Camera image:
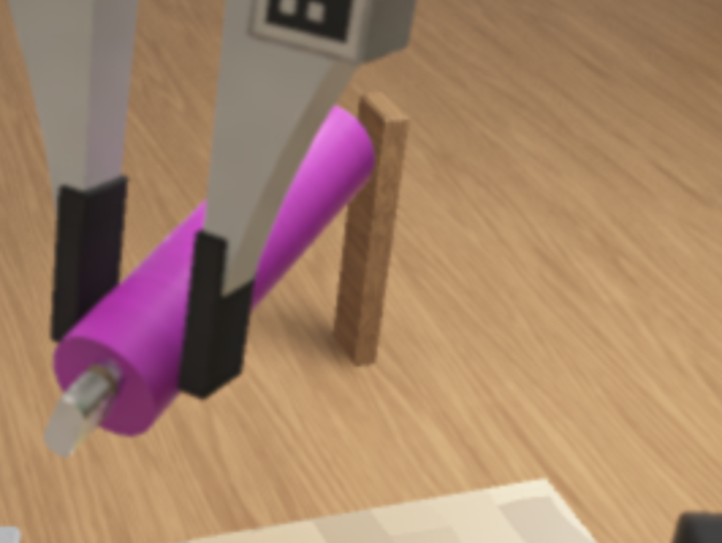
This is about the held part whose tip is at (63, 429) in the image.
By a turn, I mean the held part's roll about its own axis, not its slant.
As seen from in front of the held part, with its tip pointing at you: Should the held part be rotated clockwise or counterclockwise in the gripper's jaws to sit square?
counterclockwise

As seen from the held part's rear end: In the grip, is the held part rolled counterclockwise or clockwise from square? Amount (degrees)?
counterclockwise, 25°

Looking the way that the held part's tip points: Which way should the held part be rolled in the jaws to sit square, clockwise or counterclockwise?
clockwise

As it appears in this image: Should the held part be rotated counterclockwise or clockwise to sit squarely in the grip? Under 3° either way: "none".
counterclockwise
